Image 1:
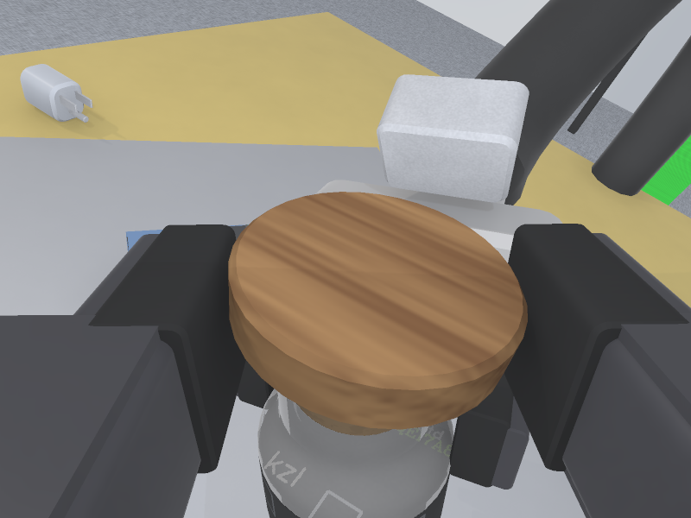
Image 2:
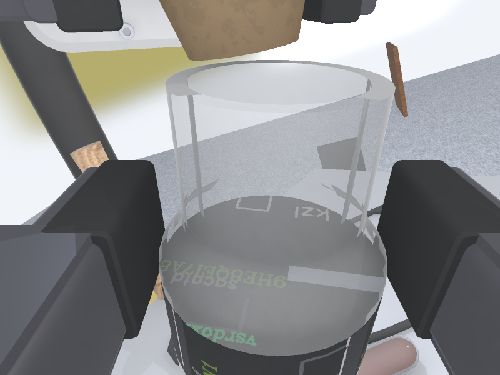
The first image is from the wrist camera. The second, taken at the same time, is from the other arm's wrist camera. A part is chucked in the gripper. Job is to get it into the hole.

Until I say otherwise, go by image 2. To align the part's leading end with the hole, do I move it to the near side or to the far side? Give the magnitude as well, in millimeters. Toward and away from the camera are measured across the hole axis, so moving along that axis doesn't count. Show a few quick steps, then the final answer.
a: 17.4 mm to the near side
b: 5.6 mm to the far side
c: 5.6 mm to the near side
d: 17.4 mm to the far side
Image 2: leading end at (243,48), hole at (277,78)
Image 1: leading end at (354,373), hole at (357,315)
Let g be the gap along the axis, d the offset away from image 2's camera, and s the offset to the right in image 2
s ≈ -6.5 mm
In image 2 it looks 5.9 mm out along the axis: 0.98 g + 0.21 d + 0.01 s = 5.9
In image 1 it looks -9.9 mm out along the axis: 0.78 g - 0.59 d + 0.23 s = -9.9
Solving: g = 2.4 mm, d = 17.4 mm
Answer: a

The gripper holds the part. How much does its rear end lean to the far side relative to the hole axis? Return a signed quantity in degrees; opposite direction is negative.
1

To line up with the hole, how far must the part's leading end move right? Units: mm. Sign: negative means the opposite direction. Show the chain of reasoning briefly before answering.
Leading end at (243,48), hole at (277,78)
Gap along the axis ≈ 2.4 mm
Pushed straight in, it lands at (243,60)
Its miss has a component of 33.8 px left
Scale that way ≈ 5.22 px/mm
Offset = 33.8 / 5.22 = 6.5 mm
Answer: 6.5

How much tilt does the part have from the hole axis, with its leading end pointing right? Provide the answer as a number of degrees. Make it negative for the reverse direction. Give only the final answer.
9
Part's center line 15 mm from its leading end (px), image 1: (369,310)
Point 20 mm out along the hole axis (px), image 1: (359,232)
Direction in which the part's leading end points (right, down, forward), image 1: [-0.14, 0.79, 0.59]
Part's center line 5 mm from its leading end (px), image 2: (239,22)
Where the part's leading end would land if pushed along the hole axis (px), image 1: (354,383)

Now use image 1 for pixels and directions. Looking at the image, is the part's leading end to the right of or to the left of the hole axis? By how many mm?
Left, 0.4 mm

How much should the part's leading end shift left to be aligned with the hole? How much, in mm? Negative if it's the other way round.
-0.4

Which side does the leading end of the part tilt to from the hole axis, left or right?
Left

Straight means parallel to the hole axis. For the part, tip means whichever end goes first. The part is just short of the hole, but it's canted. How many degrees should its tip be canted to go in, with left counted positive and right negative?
-8°
